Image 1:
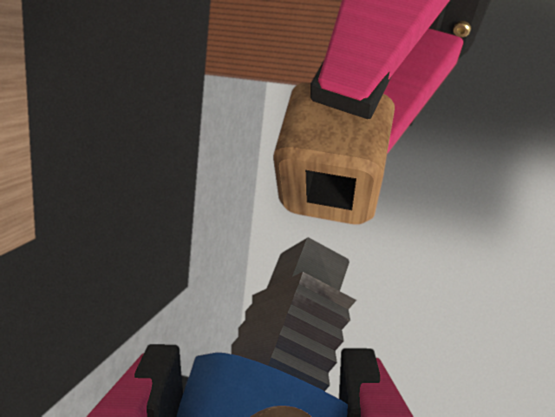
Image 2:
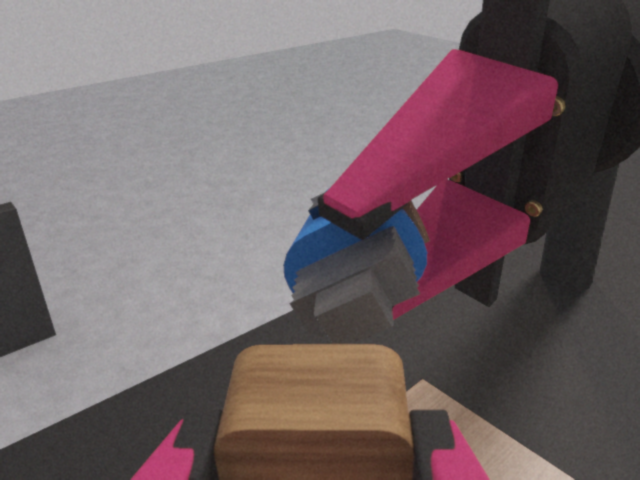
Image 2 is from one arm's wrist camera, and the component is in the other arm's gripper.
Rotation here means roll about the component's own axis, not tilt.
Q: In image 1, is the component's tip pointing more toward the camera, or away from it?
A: away
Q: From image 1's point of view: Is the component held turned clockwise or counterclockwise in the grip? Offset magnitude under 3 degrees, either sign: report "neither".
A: clockwise
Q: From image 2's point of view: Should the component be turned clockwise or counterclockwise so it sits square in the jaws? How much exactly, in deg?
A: 25 degrees clockwise
